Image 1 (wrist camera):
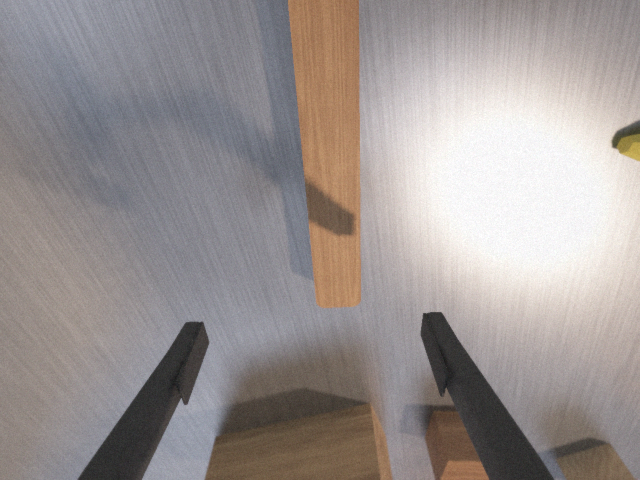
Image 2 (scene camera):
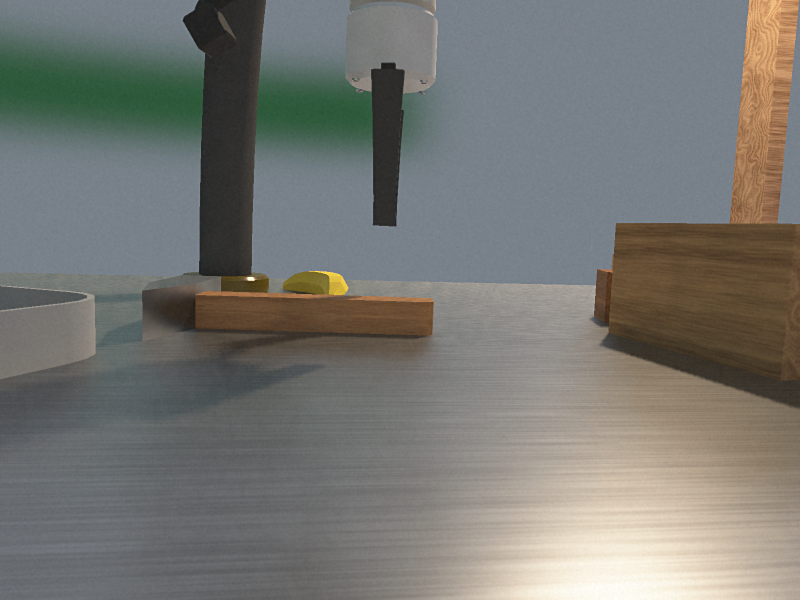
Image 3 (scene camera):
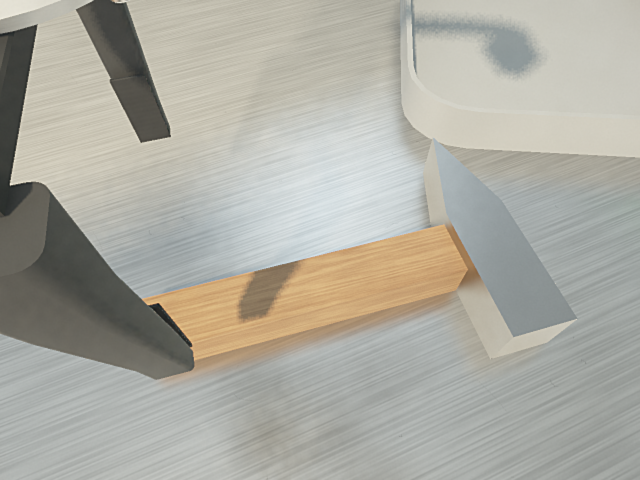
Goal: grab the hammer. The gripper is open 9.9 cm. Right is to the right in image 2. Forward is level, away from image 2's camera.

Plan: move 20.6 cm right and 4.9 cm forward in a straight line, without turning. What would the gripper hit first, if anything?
The block
